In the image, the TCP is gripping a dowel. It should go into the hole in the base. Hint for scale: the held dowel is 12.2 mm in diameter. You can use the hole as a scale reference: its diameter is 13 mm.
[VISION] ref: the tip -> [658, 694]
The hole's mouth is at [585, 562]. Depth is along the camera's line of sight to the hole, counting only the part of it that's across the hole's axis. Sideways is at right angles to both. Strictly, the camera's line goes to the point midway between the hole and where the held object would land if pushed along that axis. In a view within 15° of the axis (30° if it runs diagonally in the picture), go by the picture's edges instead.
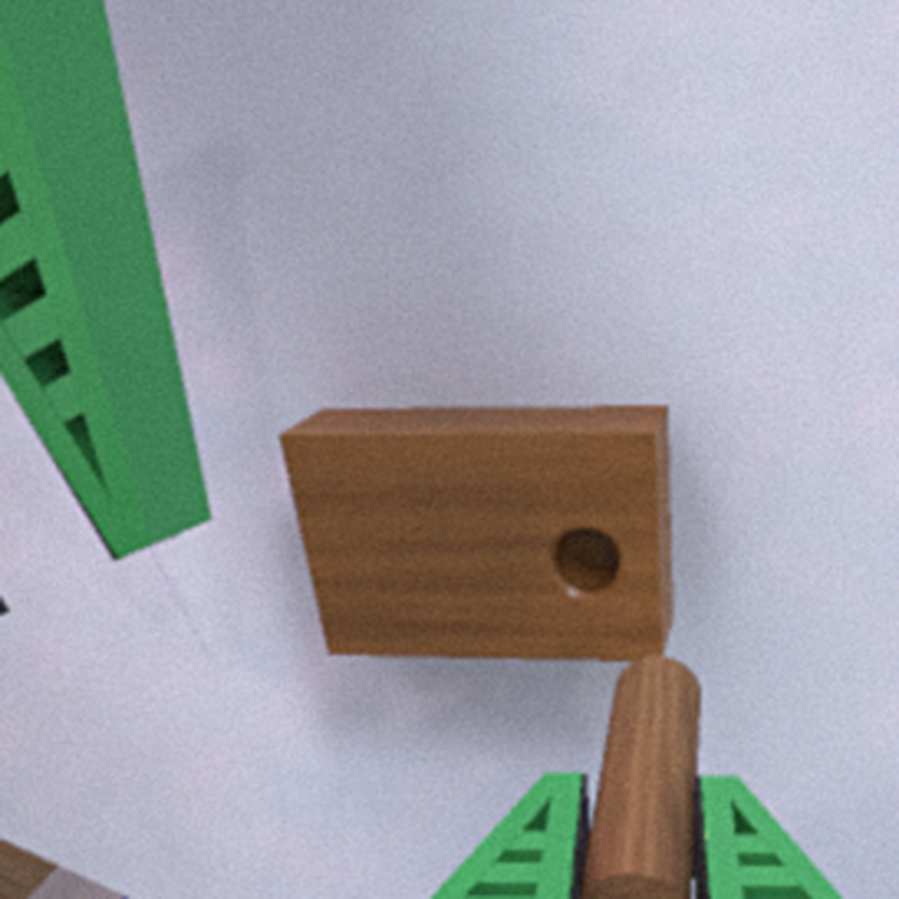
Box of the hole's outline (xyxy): [552, 530, 618, 594]
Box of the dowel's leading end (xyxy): [614, 656, 701, 730]
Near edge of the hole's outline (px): [595, 532]
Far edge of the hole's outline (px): [575, 591]
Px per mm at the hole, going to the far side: 4.8
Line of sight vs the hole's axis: 23°
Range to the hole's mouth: 20.9 cm
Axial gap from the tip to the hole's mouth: 64 mm
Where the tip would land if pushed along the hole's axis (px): [697, 540]
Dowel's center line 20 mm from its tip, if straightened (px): [639, 768]

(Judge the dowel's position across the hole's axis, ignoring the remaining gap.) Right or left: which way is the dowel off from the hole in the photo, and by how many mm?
Right, 19 mm

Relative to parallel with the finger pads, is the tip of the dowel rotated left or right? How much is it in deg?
4° right

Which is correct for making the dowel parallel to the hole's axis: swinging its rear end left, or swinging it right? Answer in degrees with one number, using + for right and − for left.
-5

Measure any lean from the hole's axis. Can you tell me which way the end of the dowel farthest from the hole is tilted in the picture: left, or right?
Right

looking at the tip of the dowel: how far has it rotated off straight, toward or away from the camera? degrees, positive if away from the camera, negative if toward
-3°

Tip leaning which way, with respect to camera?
Toward the camera.

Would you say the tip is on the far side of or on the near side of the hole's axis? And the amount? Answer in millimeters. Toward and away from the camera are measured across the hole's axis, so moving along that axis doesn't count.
13 mm to the near side
